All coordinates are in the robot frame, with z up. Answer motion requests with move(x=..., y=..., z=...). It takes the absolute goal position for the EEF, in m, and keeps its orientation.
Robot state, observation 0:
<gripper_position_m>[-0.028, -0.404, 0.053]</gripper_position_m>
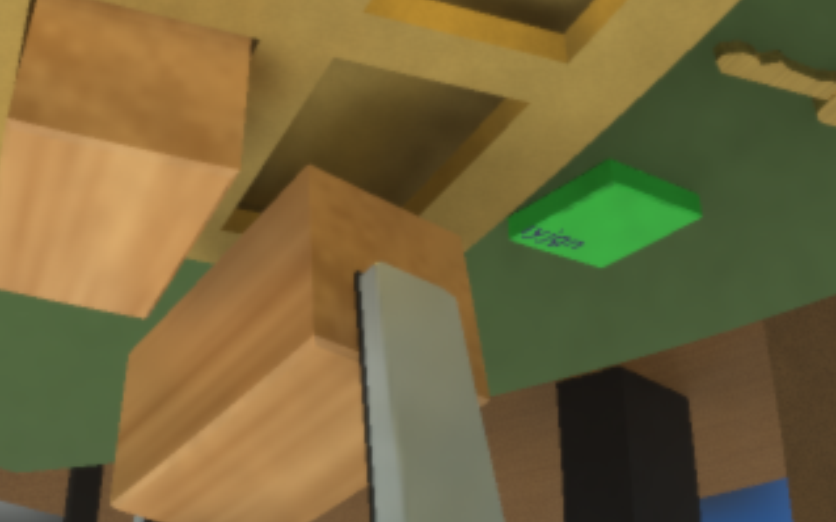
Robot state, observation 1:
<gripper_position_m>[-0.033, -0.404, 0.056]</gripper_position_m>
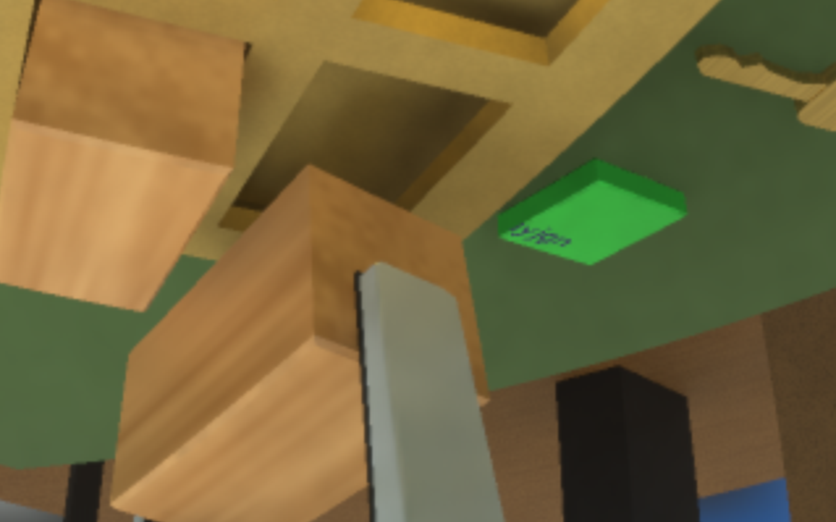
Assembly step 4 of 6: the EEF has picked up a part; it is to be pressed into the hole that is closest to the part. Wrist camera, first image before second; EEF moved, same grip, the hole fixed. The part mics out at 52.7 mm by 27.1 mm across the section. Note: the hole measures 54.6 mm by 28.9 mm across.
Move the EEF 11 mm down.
move(x=-0.033, y=-0.404, z=0.045)

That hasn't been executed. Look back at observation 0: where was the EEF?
[-0.028, -0.404, 0.053]
